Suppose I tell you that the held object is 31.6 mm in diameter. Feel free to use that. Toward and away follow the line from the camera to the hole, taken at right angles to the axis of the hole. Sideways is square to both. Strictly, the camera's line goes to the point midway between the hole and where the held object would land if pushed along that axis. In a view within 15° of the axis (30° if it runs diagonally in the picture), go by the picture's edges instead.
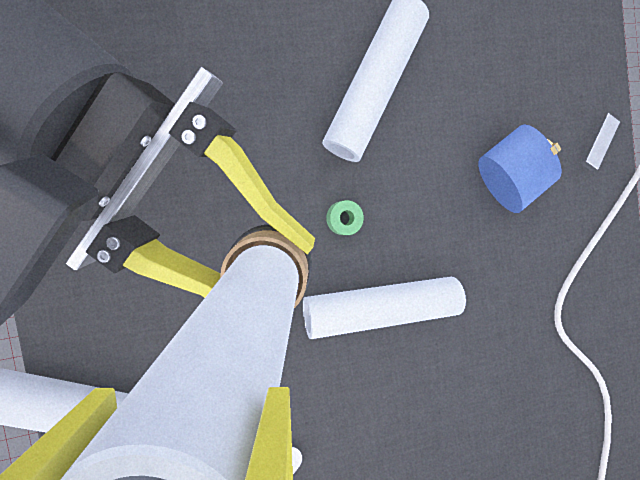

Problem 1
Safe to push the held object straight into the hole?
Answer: Yes. It's lined up and straight, so push it straight in.

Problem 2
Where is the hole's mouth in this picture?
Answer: (263, 279)

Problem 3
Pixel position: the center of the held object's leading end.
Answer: (264, 278)

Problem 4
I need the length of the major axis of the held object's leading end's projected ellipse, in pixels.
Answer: 69

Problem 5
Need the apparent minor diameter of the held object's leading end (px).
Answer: 64

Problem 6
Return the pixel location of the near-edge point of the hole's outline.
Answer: (280, 245)

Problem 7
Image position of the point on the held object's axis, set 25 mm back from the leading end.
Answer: (255, 298)

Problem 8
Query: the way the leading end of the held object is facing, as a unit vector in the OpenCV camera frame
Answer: [0.01, -0.22, 0.98]

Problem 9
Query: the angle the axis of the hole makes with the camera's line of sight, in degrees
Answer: 21

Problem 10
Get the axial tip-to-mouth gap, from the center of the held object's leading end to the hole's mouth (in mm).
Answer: 0.8

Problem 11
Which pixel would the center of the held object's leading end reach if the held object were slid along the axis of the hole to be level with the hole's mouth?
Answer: (264, 278)
